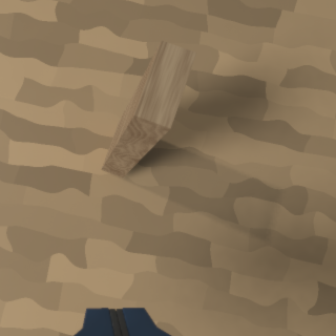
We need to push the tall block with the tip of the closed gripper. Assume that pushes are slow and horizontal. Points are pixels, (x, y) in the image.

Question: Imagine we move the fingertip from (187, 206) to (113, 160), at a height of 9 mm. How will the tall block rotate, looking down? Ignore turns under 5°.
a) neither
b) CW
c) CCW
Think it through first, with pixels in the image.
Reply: In the image, it goes mostly left.
The center of mass is at (137, 125). Projected to the push's height, it's at (123, 145).
The push's line passes below the center of mass.
Pushing left, below the center of mass, turns it clockwise.
Answer: b
